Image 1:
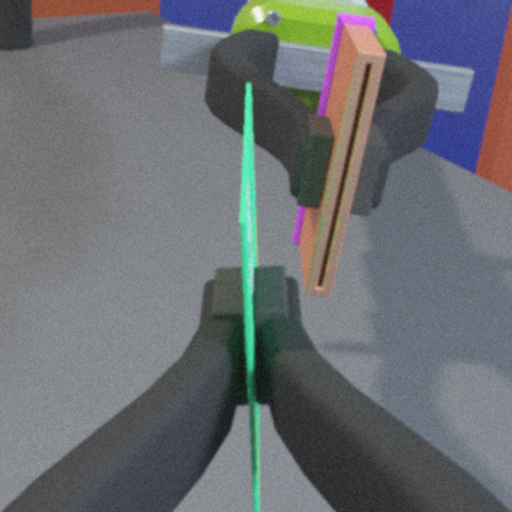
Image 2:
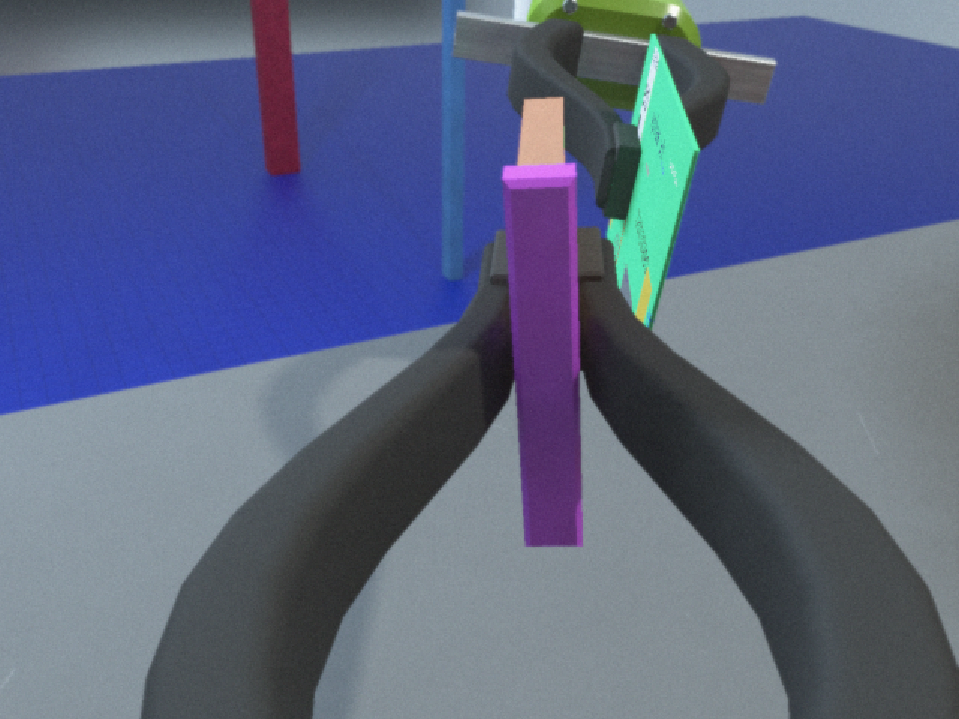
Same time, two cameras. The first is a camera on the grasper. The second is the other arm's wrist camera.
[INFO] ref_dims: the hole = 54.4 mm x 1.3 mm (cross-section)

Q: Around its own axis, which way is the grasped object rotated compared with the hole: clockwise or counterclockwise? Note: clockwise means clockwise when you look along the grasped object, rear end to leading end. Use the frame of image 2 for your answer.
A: Counterclockwise
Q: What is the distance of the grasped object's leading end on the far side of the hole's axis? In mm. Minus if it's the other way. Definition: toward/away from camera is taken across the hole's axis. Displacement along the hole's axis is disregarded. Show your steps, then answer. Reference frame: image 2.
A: Image 2: leading end at [659, 291], hole at [549, 260]
Image 1: leading end at [253, 198], hole at [342, 183]
Let g be the gap along the axis, d the offset away from image 2's camera, and s the offset to the right in image 2
s ≈ 19.2 mm
In image 2 it looks -5.3 mm out along the axis: 0.43 g - 0.9 d + 0.12 s = -5.3
In image 1 it looks -2.0 mm out along the axis: 0.33 g + 0.82 d - 0.47 s = -2.0
Solving: g = 0.1 mm, d = 8.5 mm
Answer: 8.5
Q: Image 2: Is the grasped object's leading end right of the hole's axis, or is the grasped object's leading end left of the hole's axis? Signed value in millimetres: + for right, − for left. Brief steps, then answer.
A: Leading end at [659, 291], hole at [549, 260]
Gap along the axis ≈ 0.2 mm
Pushed straight in, it lands at [660, 291]
Its miss has a component of 106.9 px right
Scale that way ≈ 5.56 px/mm
Offset = 106.9 / 5.56 = 19.2 mm
Answer: 19.2
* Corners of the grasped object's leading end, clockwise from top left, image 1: [247, 89], [251, 89], [259, 296], [255, 297]
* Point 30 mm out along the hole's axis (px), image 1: [354, 230]
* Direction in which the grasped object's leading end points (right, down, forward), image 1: [0.07, -0.47, 0.88]
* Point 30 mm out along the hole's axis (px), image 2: [550, 198]
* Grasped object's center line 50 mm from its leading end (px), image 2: [639, 190]
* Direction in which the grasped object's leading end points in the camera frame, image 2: [-0.08, 0.51, -0.85]
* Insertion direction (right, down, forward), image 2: [-0.08, 0.51, -0.85]
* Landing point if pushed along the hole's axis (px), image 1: [253, 198]
